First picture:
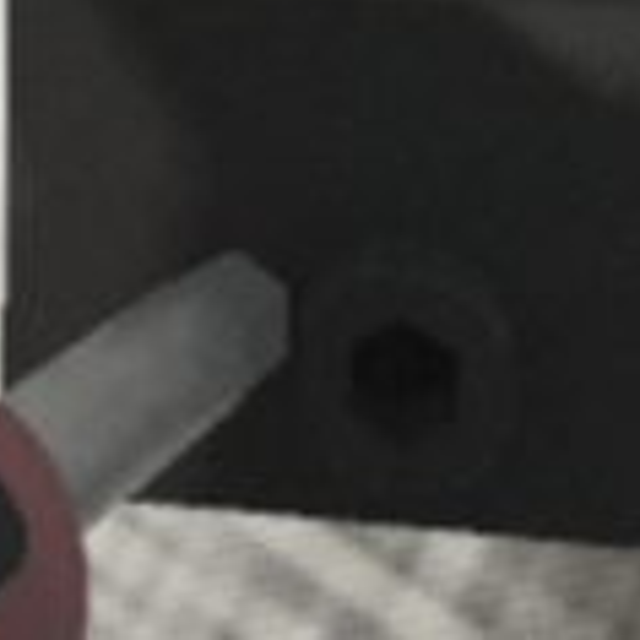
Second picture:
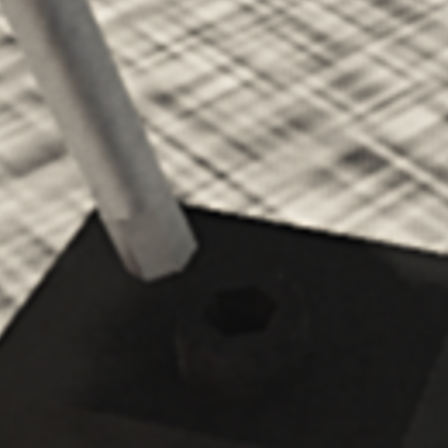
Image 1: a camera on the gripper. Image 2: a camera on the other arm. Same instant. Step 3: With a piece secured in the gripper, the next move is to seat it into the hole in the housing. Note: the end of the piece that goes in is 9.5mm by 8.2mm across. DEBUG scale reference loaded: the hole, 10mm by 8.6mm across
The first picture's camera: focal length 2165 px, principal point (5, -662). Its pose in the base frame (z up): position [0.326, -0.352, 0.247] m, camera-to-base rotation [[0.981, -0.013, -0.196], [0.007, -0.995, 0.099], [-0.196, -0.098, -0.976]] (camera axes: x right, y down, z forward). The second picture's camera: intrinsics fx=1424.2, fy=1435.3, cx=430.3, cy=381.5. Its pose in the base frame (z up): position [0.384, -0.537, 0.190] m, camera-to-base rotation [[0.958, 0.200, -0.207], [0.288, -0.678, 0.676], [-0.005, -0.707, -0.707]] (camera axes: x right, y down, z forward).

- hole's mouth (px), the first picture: (402, 383)
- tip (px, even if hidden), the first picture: (240, 311)
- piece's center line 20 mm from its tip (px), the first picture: (137, 391)
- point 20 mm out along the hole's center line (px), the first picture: (397, 492)
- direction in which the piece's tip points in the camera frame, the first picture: [0.46, 0.12, 0.88]
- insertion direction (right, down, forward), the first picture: [0.20, 0.10, 0.98]
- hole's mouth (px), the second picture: (239, 311)
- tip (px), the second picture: (164, 261)
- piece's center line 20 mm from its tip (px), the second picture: (102, 128)
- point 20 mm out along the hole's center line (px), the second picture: (222, 182)
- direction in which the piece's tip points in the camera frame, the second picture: [0.26, 0.75, 0.61]
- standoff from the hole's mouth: 1.2 mm
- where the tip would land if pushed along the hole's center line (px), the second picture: (165, 268)
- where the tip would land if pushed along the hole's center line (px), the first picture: (241, 306)
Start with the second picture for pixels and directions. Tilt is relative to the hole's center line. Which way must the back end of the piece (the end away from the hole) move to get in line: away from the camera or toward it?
Toward it
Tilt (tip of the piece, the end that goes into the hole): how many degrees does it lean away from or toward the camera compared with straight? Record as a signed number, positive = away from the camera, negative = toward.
-9°
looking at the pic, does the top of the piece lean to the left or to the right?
left
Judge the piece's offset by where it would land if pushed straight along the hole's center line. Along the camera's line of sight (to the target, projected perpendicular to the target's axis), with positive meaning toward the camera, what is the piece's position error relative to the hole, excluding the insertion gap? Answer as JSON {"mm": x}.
{"mm": -10.3}
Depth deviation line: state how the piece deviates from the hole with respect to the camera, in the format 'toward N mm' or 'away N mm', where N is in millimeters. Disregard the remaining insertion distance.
away 10.3 mm
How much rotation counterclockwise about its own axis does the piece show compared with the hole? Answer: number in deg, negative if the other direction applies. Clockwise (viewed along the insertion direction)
0
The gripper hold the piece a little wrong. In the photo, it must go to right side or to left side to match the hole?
Right side
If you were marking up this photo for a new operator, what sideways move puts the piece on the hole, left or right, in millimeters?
Right, 8.5 mm
